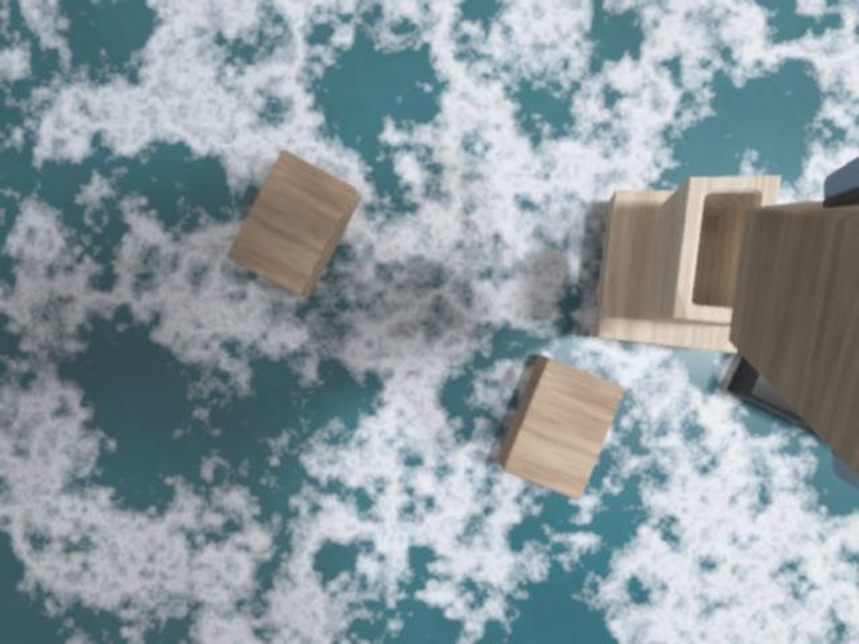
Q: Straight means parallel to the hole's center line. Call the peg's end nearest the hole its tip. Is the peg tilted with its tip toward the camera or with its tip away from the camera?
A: It's tilted 14° with its tip away from the camera.
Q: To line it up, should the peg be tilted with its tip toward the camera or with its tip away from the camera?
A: Tilt it 14° with its tip toward the camera.
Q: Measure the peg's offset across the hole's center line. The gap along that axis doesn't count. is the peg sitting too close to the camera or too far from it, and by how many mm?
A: too close to the camera, 5 mm
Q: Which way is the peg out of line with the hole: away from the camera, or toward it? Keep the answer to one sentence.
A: It is out of line toward the camera.
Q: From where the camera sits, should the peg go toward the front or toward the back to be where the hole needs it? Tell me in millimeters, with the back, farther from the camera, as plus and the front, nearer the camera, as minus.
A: +5 mm
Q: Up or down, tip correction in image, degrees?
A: Down 16°
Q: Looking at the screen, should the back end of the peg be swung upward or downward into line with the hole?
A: upward
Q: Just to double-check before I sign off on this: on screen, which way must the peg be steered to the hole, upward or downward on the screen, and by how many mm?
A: Upward, 12 mm
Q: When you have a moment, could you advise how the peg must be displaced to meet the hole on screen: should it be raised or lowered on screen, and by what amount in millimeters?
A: Raised, 12 mm
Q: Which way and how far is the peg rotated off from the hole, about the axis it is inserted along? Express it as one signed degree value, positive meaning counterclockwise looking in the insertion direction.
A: +7°
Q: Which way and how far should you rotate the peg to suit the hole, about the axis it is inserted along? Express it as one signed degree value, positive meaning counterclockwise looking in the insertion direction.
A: -7°
